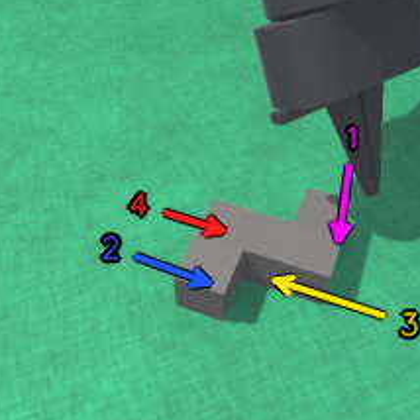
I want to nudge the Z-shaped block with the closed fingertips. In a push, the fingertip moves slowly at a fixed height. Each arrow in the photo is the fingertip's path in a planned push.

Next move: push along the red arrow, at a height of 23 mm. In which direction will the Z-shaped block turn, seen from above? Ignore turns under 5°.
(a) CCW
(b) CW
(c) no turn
c
